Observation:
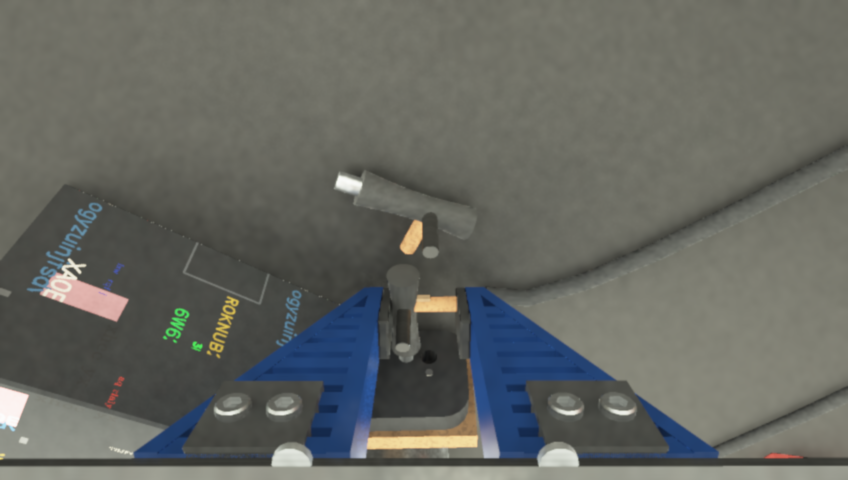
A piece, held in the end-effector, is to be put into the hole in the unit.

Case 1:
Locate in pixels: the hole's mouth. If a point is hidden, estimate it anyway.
[428, 357]
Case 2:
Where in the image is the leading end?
[406, 356]
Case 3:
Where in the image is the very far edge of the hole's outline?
[428, 350]
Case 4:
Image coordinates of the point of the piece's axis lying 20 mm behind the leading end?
[404, 307]
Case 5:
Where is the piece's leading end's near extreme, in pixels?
[406, 362]
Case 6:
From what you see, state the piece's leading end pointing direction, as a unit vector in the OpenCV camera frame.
[0.01, 0.75, 0.66]
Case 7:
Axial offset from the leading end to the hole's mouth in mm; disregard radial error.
1.0 mm
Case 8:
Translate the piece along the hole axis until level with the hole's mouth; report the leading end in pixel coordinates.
[406, 358]
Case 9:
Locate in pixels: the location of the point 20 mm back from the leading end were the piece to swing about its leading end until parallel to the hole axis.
[401, 310]
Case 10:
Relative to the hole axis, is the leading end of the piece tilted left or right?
left
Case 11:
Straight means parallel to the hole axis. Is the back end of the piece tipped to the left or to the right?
right
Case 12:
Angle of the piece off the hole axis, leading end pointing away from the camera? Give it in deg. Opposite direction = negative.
-2.1
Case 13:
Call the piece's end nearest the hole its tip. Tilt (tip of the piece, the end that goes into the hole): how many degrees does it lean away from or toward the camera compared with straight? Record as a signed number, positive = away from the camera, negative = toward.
-2.1°
